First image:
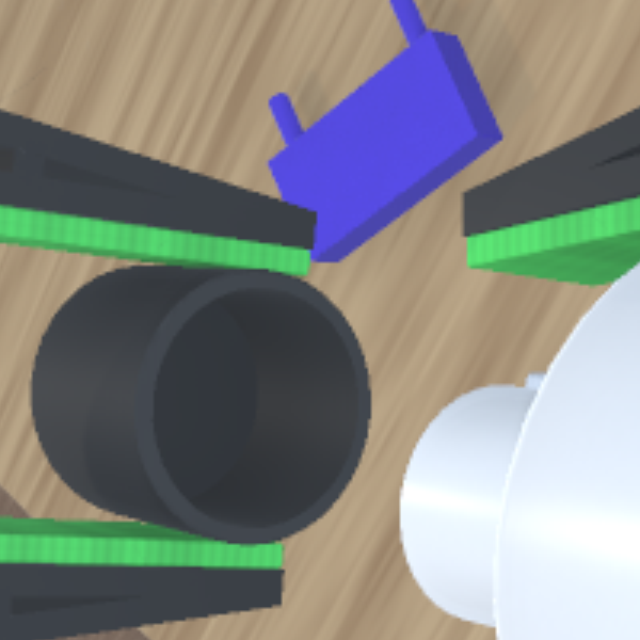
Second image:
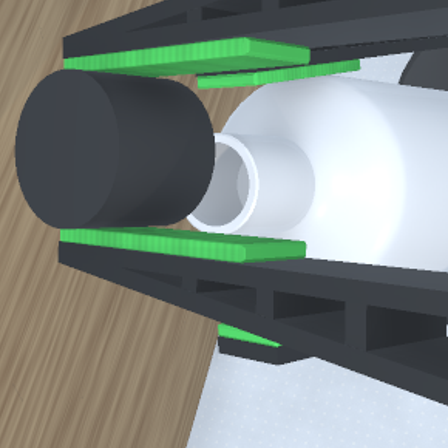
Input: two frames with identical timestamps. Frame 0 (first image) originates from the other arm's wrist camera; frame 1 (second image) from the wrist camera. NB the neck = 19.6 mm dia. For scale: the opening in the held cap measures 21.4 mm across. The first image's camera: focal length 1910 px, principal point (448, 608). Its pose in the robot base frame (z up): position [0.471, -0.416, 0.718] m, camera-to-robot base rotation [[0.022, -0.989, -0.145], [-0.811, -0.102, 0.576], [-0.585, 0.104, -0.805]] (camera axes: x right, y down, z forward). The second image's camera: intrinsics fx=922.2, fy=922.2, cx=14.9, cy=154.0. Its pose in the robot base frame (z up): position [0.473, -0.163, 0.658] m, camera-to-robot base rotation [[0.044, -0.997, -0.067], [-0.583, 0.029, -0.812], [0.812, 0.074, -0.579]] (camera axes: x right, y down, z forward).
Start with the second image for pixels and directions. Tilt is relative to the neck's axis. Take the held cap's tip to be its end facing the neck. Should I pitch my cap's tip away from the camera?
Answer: Yes.

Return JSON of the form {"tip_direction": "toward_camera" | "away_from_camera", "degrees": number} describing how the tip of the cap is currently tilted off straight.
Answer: {"tip_direction": "toward_camera", "degrees": 2}

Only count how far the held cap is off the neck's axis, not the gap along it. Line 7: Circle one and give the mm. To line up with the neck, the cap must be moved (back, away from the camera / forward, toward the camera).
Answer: Back, away from the camera, 7.5 mm

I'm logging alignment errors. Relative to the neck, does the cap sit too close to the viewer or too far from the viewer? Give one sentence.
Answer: It sits too close to the viewer.
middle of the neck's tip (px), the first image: (490, 503)
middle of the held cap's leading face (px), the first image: (259, 409)
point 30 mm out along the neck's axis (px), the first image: (285, 466)
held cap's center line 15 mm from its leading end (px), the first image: (177, 397)
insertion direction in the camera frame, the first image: [0.63, 0.16, -0.76]
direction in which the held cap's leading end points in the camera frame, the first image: [0.60, 0.16, -0.78]
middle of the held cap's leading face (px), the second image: (159, 152)
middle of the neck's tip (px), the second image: (214, 184)
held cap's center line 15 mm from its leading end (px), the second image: (92, 150)
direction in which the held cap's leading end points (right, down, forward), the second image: [0.80, 0.02, 0.61]
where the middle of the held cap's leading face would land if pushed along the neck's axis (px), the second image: (247, 155)
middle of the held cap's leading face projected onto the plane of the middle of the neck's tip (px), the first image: (426, 432)
